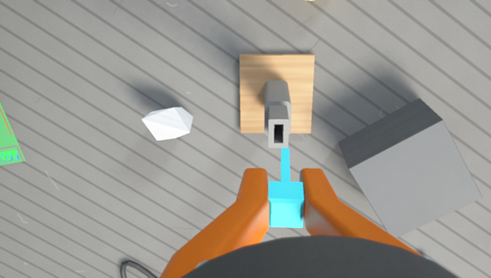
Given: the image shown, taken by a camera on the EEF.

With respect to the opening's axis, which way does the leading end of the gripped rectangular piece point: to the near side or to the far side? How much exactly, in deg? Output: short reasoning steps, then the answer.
Leading end at (285,156)
30 mm back along its center line: (285,202)
If it were straight, that would be at (288,196)
The difference has a component of 6.0 px to the far side
At about 2.69 px/mm, that's 6.0 / 2.69 = 2.2 mm
Its tail end leans asin(2.2 / 30) = 4° that way, so its leading end points to the near side
Answer: Near side, 4°

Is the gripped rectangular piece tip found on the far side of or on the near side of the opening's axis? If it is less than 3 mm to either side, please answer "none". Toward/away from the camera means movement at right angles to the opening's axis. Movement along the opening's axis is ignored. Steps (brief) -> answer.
Leading end at (285,156), opening at (278,133)
Gap along the axis ≈ 21.8 mm
Pushed straight in, it lands at (283,135)
Its miss has a component of 1.6 px to the far side
Scale that way ≈ 2.14 px/mm
Offset = 1.6 / 2.14 = 0.7 mm
Answer: none

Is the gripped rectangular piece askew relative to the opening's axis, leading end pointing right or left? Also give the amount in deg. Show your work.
Leading end at (285,156)
30 mm back along its center line: (285,202)
If it were straight, that would be at (288,196)
The difference has a component of 3.4 px left
At about 3.11 px/mm, that's 3.4 / 3.11 = 1.1 mm
Its tail end leans asin(1.1 / 30) = 2° that way, so its leading end points right
Answer: Right, 2°
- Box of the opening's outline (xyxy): [273, 124, 283, 143]
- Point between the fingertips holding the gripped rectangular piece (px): (283,184)
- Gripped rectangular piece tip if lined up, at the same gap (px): (279,155)
